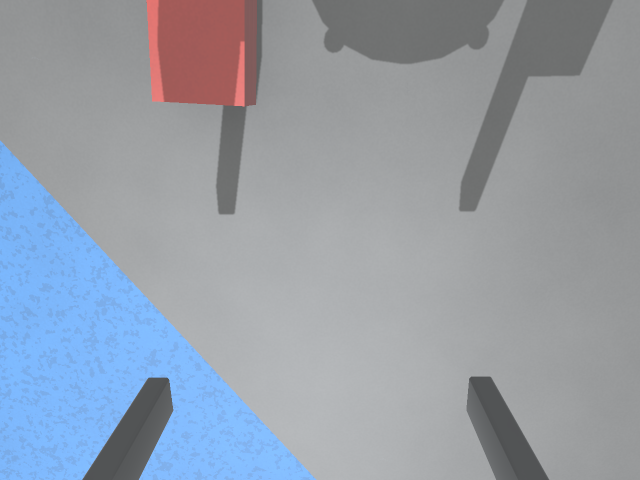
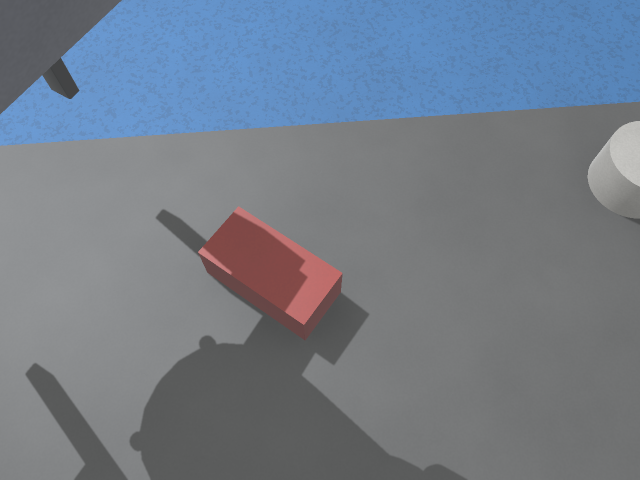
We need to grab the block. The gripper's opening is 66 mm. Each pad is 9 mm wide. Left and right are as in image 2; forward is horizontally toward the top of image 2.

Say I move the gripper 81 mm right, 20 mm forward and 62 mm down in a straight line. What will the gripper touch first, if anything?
The table
